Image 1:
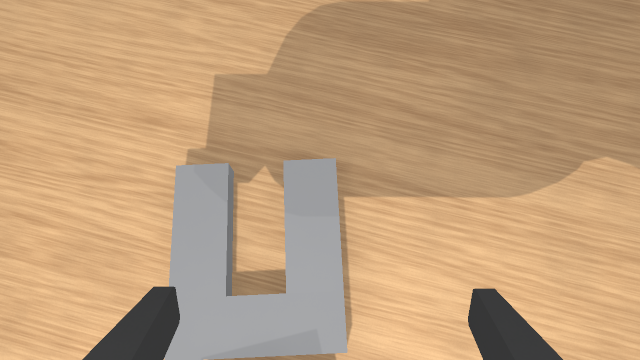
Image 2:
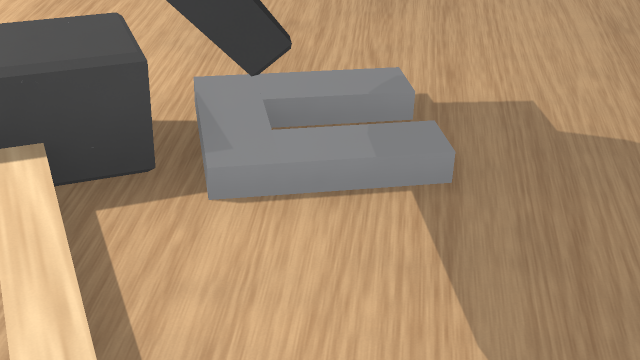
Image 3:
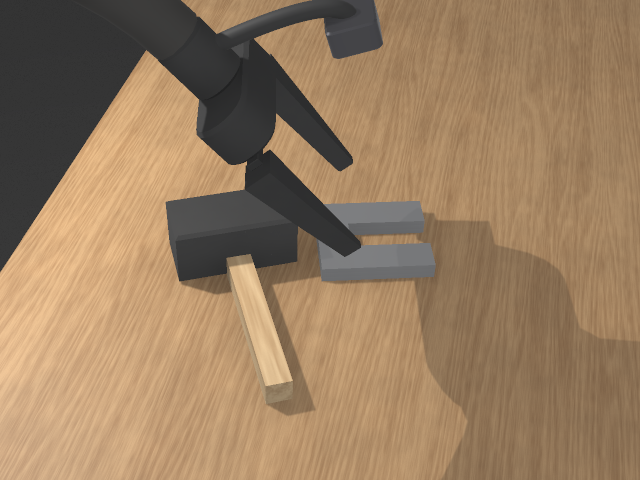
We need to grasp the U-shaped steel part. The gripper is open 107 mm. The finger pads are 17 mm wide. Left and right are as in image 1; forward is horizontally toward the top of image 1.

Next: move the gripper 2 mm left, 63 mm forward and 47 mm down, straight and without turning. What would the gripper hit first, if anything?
Nothing

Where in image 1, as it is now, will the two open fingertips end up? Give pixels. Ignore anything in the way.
(216, 176) and (423, 177)

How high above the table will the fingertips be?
32 mm

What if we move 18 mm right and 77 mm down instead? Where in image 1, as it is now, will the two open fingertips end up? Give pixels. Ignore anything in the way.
(258, 304) and (455, 305)

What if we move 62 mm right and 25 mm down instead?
(344, 303) and (598, 304)

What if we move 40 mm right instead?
(285, 302) and (579, 304)

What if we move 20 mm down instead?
(194, 302) and (453, 304)

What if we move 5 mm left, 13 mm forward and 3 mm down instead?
(171, 265) and (452, 267)

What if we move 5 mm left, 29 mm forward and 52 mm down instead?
(207, 244) and (419, 245)
